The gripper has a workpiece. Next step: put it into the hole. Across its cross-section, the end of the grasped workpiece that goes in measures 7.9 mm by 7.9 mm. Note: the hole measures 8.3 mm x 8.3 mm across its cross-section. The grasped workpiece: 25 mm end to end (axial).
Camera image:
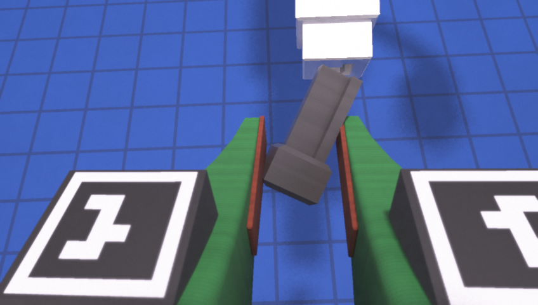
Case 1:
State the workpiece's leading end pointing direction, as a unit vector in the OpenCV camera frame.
[0.42, -0.91, 0.00]

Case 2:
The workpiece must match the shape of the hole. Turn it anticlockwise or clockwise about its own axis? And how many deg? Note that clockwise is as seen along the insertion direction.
Anticlockwise, 14°

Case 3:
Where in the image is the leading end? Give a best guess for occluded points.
x=338, y=74

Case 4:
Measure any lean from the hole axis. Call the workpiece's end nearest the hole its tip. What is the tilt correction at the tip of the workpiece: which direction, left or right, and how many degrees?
Left, 26°

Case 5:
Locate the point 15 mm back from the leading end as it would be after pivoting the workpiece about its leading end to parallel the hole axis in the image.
x=339, y=150

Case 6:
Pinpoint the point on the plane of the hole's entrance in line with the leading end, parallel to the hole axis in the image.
x=337, y=46

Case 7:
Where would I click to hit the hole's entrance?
x=334, y=70

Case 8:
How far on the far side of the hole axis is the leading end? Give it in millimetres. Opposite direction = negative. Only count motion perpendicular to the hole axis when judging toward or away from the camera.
-15

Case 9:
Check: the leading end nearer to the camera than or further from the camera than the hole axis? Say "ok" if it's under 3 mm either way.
Nearer

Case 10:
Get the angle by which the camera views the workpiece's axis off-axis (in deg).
75°

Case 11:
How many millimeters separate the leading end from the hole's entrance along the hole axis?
6 mm

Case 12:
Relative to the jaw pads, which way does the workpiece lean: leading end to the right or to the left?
Right
